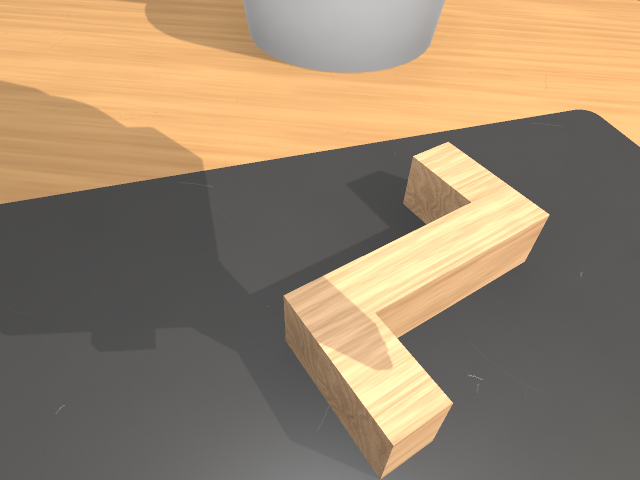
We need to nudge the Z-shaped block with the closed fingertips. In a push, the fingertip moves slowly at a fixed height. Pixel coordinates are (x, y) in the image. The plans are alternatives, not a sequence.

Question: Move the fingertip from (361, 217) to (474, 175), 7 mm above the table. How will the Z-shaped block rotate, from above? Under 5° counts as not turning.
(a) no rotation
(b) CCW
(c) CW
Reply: c

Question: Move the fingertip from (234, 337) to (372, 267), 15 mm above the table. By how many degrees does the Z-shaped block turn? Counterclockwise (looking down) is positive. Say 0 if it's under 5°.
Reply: -6

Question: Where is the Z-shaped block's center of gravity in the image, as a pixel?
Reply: (421, 276)
